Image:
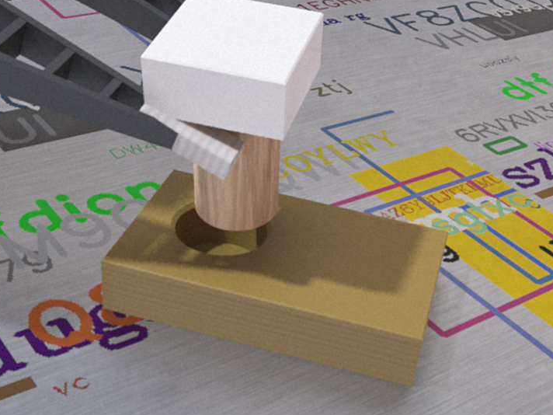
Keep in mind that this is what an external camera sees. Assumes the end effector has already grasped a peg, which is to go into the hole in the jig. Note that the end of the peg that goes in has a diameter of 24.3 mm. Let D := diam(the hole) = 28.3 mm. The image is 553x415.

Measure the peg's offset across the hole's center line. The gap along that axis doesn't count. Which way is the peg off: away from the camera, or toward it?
toward

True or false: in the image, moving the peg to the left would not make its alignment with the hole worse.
True

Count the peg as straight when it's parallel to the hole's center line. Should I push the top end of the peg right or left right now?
Right

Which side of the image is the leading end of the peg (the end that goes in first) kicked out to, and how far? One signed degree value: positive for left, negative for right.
-3°

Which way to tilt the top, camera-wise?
Away from the camera.

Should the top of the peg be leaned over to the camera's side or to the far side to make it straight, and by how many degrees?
To the far side, 7 degrees.
